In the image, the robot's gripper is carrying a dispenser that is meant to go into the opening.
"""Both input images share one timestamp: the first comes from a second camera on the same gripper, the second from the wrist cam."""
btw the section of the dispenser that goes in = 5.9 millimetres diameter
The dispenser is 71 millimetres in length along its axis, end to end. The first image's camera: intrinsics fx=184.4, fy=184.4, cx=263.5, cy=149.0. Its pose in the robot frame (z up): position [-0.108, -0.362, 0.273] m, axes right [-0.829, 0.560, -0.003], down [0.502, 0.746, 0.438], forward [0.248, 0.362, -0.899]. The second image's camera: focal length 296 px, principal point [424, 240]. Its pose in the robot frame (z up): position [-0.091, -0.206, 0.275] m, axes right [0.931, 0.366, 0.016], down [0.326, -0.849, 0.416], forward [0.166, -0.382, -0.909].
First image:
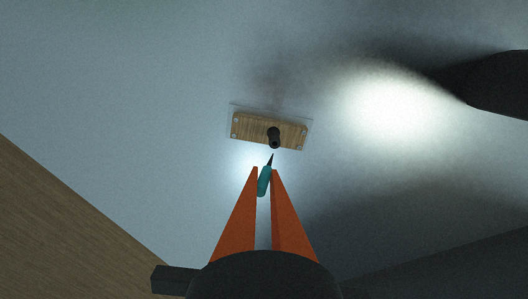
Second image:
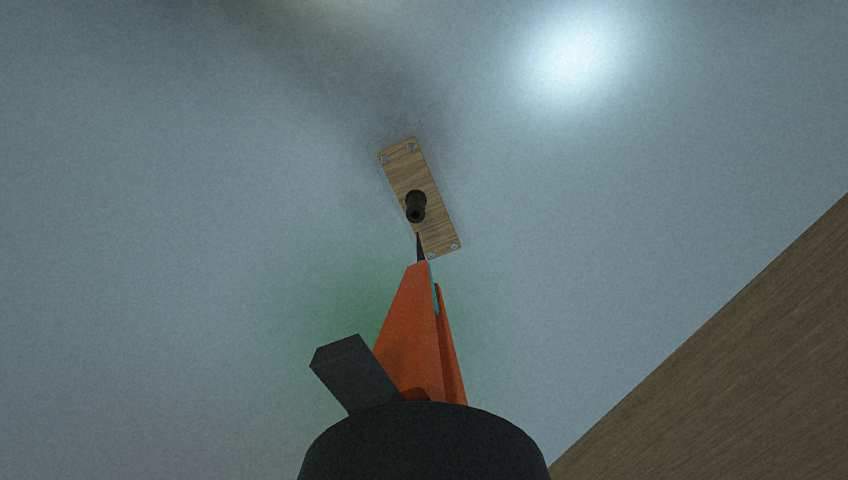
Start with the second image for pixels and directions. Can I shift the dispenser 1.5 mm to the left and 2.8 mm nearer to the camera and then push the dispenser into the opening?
No. Swing the dispenser's back end 5° to the left and 10° nearer to the camera, pivoting on its tip. Then make that move, and slide it straight in.
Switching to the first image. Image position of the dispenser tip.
[273, 153]
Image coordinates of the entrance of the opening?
[274, 143]
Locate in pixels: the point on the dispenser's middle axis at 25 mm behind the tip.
[269, 164]
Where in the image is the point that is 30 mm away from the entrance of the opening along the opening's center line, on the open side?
[276, 154]
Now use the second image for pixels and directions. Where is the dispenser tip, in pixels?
[417, 232]
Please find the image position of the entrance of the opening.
[415, 214]
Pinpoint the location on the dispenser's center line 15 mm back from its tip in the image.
[419, 245]
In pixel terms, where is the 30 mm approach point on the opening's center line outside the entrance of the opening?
[415, 229]
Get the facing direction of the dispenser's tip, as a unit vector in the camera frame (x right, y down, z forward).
[-0.10, -0.57, 0.82]
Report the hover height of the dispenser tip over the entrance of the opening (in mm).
28.1
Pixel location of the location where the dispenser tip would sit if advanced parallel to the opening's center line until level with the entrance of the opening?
[417, 218]
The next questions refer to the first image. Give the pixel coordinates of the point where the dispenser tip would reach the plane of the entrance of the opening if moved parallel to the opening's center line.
[272, 143]
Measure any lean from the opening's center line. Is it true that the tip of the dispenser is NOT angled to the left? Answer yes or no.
yes
